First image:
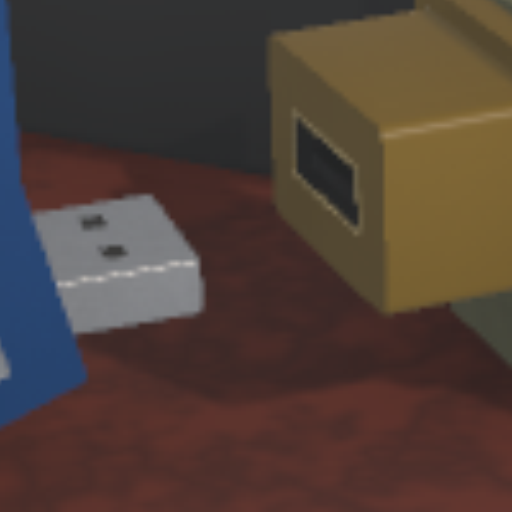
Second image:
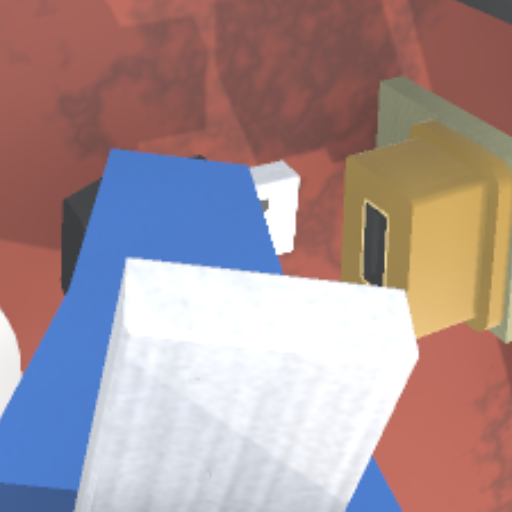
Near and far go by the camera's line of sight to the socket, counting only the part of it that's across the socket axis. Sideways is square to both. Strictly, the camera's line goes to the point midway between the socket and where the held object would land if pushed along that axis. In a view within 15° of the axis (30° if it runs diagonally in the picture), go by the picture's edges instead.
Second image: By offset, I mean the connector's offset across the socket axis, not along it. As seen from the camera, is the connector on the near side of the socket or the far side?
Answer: far
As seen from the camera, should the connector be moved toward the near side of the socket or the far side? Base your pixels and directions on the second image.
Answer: near
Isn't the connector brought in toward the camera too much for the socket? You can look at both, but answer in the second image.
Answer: No
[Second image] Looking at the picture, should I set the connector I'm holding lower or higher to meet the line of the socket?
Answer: lower
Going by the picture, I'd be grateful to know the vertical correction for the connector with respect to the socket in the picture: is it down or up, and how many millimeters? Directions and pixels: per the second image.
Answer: Down, 8.7 mm
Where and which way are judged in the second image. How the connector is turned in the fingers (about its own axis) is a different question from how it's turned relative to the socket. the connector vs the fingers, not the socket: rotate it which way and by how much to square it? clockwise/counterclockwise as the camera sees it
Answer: clockwise, 18°
